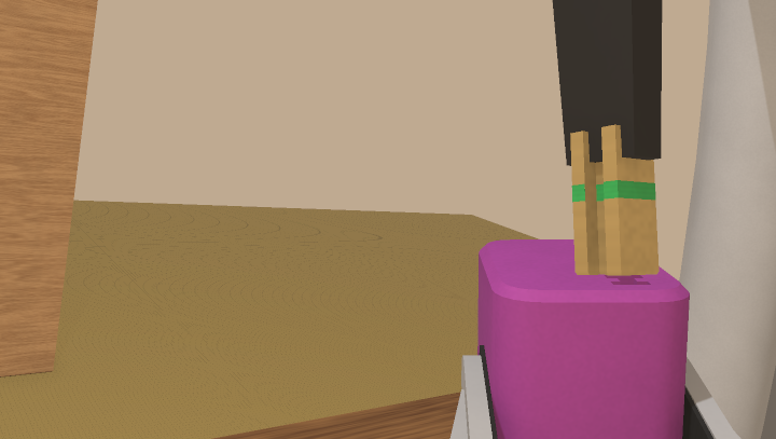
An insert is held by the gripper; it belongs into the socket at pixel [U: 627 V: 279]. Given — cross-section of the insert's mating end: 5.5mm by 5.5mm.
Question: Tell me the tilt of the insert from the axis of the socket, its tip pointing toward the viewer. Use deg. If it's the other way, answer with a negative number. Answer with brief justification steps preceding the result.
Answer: If it were straight, the insert would be seen about 75° from end-on
It's seen about 88° from end-on
Its tail end leans 88 - 75 = 13° away from the viewer, so its tip points toward the viewer
Answer: 13

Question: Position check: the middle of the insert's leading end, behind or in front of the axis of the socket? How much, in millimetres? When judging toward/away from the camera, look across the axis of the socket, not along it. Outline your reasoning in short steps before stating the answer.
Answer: Tip at (616, 274), socket at (627, 279)
Gap along the axis ≈ 12.7 mm
Pushed straight in, it lands at (612, 400)
Its miss has a component of 115.0 px toward the viewer
Scale that way ≈ 2.48 px/mm
Offset = 115.0 / 2.48 = 46.4 mm
Answer: 46.4 mm in front

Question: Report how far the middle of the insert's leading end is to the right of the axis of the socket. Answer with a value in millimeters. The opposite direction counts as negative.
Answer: -1.2

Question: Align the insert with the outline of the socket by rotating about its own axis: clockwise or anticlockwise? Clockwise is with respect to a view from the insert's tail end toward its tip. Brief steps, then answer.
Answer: Across its tip, its midline runs from (594, 274) to (640, 275)
Matched to the socket, that would run from (609, 273) to (625, 275)
So it's rolled about 35° anticlockwise
Answer: Clockwise
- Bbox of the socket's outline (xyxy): [605, 274, 649, 284]
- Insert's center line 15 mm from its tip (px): (610, 120)
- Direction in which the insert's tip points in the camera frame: [0.01, 0.99, -0.11]
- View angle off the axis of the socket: 75 degrees
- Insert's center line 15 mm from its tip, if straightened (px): (622, 118)
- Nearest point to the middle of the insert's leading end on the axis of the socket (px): (630, 201)
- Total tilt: 14 degrees
